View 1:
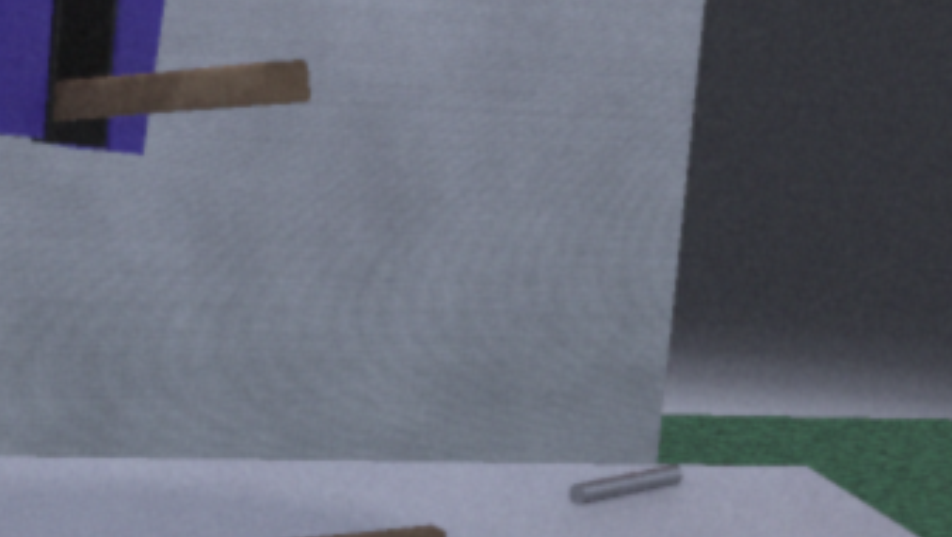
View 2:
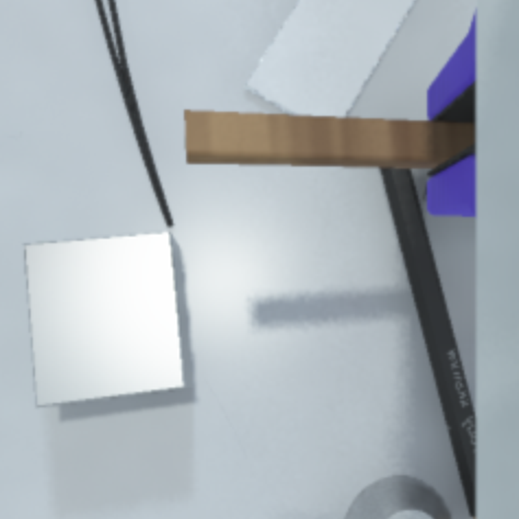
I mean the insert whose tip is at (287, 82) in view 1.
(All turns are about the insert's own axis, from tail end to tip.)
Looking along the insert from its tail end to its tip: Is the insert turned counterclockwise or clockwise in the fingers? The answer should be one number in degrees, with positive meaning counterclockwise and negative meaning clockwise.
-12
